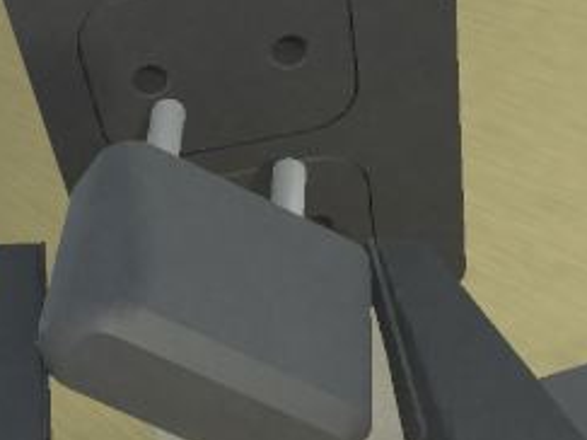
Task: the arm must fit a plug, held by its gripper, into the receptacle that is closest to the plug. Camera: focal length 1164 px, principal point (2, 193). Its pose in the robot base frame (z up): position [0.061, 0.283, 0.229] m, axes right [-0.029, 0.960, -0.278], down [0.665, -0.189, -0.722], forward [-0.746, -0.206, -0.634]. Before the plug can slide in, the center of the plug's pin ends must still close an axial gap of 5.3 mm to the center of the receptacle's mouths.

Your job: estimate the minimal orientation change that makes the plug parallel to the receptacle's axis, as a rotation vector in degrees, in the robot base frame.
[0, -1, 11]

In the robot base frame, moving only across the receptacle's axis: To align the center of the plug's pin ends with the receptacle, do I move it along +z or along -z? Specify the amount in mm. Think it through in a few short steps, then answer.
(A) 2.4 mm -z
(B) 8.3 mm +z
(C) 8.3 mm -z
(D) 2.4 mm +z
Move right ≈ 0.3 mm, along [0.00, 1.00, -0.01]
Move to the far side ≈ -8.3 mm, along [0.00, -0.01, -1.00]
z: 0.3 × -0.01 + -8.3 × -1.0 = 8.3 mm
Final answer: B

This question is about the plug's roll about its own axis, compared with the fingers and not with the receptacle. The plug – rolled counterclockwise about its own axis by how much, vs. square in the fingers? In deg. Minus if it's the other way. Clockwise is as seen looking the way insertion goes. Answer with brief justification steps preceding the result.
Across its leading end, its midline runs from (155, 102) to (302, 174)
Square in the fingers, that would run from (145, 127) to (316, 149)
So it's rolled about 25° clockwise
Final answer: -25

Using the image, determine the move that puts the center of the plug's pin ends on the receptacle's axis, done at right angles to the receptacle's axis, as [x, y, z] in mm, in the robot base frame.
[0.0, 0.4, 8.3]

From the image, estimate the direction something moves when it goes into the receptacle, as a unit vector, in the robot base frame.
[-1.00, 0.00, 0.00]

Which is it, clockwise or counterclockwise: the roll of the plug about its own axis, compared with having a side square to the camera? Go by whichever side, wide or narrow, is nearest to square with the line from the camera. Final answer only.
Clockwise

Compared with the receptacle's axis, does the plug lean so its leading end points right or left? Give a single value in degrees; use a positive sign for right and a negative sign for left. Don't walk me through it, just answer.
11

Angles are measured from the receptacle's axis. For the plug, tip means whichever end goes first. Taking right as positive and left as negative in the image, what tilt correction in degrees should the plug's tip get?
-11°

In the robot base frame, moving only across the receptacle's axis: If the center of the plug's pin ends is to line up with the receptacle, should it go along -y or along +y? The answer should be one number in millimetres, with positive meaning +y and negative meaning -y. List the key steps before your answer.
Move right ≈ 0.3 mm, along [0.00, 1.00, -0.01]
Move to the far side ≈ -8.3 mm, along [0.00, -0.01, -1.00]
y: 0.3 × 1.0 + -8.3 × -0.01 = 0.4 mm
Final answer: 0.4

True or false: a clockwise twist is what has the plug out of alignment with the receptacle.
True

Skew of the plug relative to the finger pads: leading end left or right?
Right

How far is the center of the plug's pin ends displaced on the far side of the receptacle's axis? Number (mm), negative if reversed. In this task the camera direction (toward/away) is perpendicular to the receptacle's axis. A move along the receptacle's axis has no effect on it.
8.3

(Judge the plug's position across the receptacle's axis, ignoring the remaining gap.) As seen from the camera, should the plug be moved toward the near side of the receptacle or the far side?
near
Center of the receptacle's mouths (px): (219, 67)
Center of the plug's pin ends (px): (229, 138)
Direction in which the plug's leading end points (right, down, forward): [0.21, -0.70, 0.68]
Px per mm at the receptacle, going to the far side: 5.9
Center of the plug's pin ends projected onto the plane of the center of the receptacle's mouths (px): (225, 114)
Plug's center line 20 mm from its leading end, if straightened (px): (248, 240)
